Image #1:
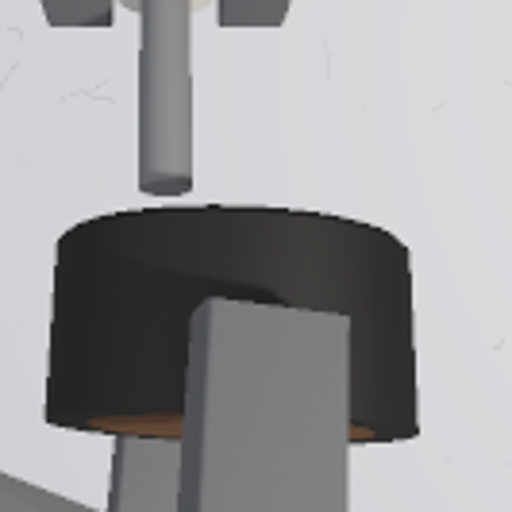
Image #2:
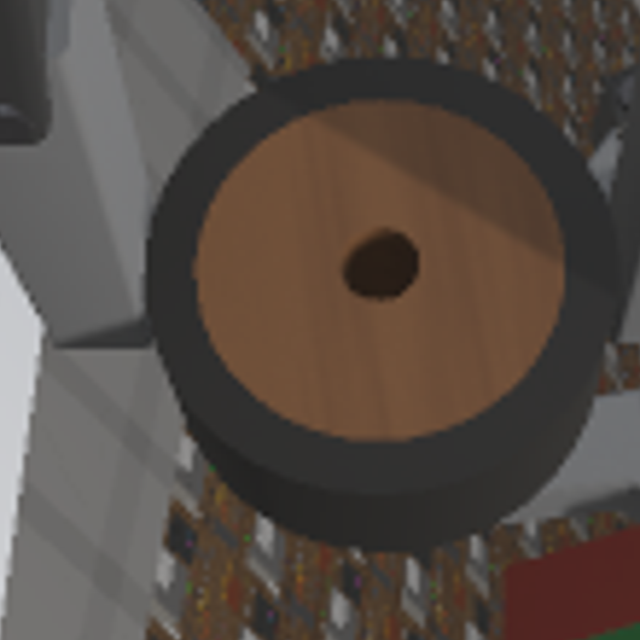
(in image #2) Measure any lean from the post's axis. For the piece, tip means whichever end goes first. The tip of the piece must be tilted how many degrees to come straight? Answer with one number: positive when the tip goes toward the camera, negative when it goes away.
-2°
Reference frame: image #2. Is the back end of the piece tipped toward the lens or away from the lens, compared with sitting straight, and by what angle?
Away from the lens, 2°
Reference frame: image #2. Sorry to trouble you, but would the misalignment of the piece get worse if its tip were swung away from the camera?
No
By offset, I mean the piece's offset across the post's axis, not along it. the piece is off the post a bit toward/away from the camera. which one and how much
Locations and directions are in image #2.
toward, 7.7 mm
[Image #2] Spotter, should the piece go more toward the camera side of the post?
No
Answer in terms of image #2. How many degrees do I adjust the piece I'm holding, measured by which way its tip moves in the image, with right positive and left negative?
-2°
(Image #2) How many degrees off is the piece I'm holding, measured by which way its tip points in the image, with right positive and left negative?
2°
